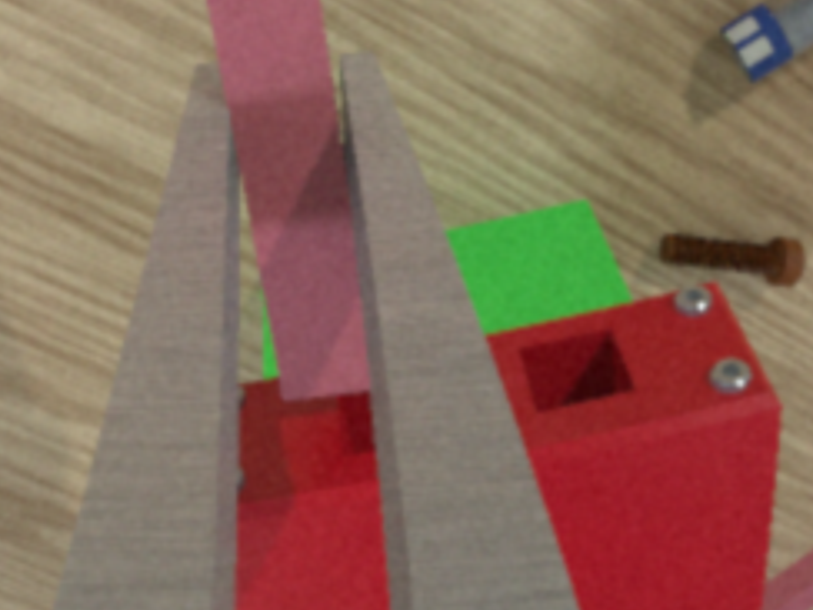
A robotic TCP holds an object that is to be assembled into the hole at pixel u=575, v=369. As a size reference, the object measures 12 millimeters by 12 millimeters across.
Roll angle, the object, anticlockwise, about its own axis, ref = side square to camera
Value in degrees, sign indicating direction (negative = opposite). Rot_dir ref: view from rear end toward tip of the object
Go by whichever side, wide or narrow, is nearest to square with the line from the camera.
-3
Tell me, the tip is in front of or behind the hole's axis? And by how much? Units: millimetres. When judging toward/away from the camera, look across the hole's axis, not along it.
behind, 1 mm
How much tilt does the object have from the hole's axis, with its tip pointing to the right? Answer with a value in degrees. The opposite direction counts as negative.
-5
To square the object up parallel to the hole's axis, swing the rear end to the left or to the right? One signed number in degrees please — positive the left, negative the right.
5
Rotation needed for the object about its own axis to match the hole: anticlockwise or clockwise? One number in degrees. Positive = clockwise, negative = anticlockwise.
-1
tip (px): (327, 370)
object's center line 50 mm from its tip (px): (271, 28)
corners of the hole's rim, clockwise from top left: (518, 348), (611, 327), (636, 390), (536, 413)
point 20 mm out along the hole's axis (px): (563, 249)
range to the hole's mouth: 16.1 cm
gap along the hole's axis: 7 mm
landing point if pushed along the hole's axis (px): (336, 407)
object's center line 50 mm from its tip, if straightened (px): (236, 36)
